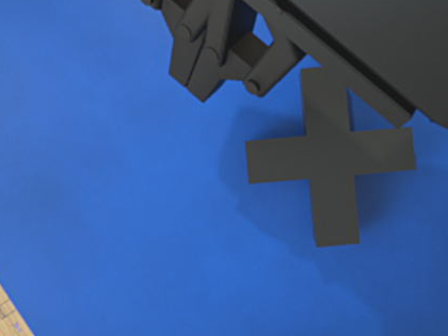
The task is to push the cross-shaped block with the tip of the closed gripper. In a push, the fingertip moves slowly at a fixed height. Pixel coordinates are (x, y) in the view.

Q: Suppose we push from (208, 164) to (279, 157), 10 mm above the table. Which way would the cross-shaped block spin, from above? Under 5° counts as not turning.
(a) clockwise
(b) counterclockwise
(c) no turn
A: c
